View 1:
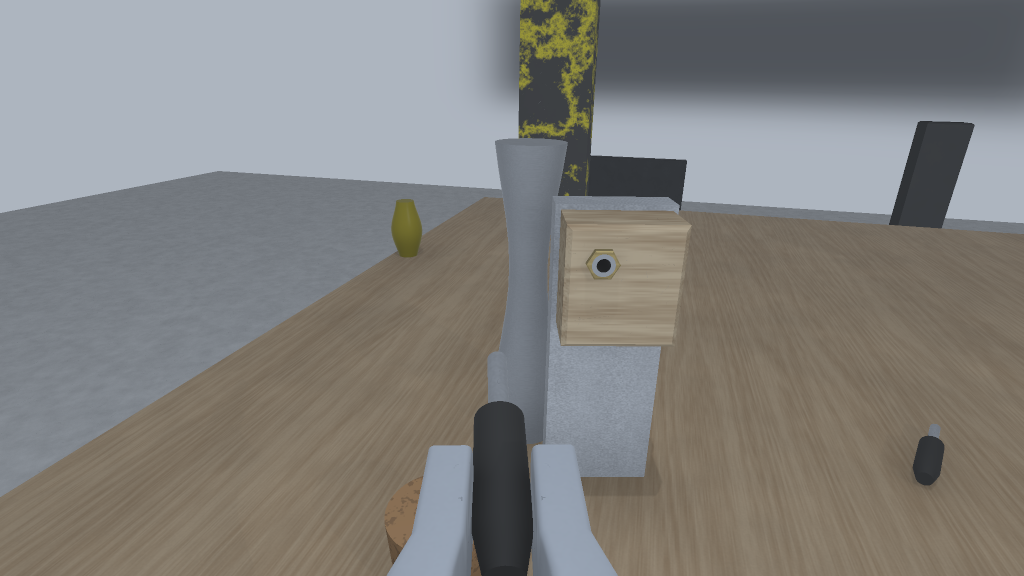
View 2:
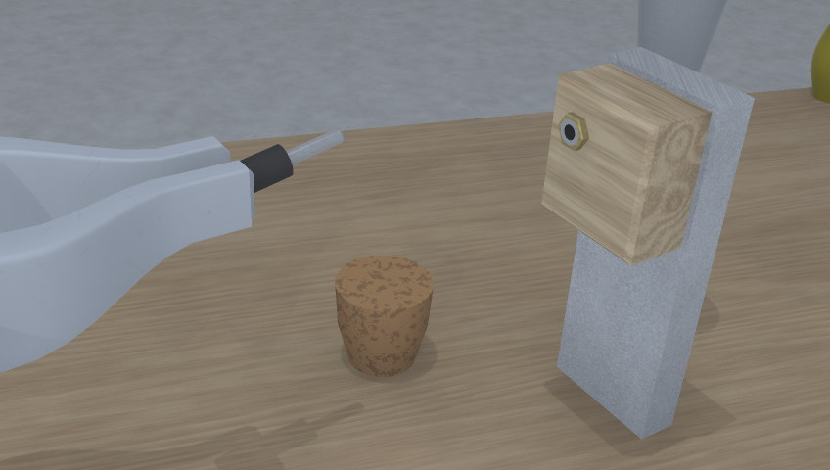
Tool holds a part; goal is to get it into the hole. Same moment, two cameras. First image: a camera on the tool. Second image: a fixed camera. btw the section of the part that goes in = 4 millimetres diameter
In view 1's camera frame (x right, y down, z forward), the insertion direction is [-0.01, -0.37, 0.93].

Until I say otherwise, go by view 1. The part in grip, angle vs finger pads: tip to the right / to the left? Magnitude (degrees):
Left, 2°

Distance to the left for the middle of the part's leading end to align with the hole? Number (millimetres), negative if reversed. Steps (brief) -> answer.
Tip at (497, 357), hole at (603, 265)
Gap along the axis ≈ 54.1 mm
Pushed straight in, it lands at (500, 271)
Its miss has a component of 101.7 px to the left
Scale that way ≈ 3.26 px/mm
Offset = 101.7 / 3.26 = 31.2 mm
Answer: -31.2

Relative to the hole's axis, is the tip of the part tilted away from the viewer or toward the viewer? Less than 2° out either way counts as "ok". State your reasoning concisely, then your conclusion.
If it were straight, the part would be seen about 29° from end-on
It's seen about 39° from end-on
Its tail end leans 39 - 29 = 10° away from the viewer, so its tip points toward the viewer
Answer: Toward
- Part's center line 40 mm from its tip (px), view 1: (502, 530)
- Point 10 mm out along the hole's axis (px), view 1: (609, 277)
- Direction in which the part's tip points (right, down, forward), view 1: [-0.05, -0.52, 0.85]
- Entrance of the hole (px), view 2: (569, 132)
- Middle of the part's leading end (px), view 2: (341, 134)
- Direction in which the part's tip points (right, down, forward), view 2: [0.81, -0.42, 0.41]
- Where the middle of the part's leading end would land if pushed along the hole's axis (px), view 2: (498, 98)
